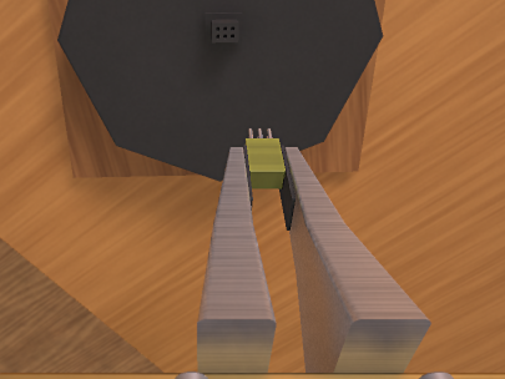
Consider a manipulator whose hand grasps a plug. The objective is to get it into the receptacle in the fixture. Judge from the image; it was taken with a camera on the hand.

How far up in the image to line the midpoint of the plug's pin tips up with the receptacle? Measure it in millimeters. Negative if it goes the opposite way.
+18.9
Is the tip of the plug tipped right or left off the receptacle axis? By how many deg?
2.2° right
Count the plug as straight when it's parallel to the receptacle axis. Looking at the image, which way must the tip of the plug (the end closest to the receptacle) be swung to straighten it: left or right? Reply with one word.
left
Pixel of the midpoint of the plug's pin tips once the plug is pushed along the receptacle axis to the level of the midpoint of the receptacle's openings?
(240, 85)
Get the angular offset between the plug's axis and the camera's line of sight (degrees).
36.7
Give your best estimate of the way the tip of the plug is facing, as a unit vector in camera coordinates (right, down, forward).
[0.00, -0.64, 0.77]
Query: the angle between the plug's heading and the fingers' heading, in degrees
0.0
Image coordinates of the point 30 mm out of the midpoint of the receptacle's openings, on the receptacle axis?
(234, 52)
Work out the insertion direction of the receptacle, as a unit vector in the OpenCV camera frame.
[-0.04, -0.44, 0.90]
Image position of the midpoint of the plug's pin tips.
(259, 133)
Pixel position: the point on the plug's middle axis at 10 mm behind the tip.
(262, 156)
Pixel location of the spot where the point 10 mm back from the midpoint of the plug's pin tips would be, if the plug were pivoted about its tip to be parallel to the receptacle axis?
(264, 148)
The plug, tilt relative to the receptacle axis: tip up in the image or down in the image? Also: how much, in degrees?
13.5° up
